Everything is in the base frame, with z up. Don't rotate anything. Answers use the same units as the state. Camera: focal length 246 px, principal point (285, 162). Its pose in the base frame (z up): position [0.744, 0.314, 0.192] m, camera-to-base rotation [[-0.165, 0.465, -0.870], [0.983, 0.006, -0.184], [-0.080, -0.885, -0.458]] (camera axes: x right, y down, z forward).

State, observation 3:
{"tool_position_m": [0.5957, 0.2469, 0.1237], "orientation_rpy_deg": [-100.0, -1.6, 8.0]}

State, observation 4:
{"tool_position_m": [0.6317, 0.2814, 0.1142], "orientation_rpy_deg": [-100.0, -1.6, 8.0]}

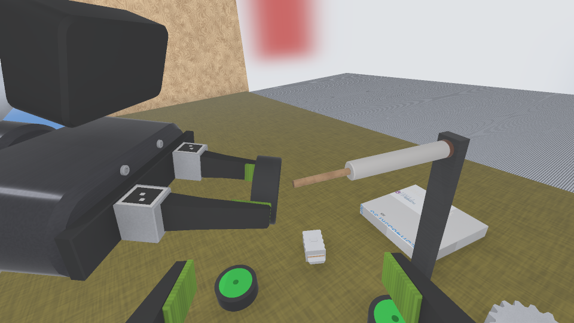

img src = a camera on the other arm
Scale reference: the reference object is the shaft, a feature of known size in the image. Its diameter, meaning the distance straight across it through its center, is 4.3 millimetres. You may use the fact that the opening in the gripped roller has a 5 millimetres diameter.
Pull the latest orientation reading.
[-100.0, -1.6, 8.0]
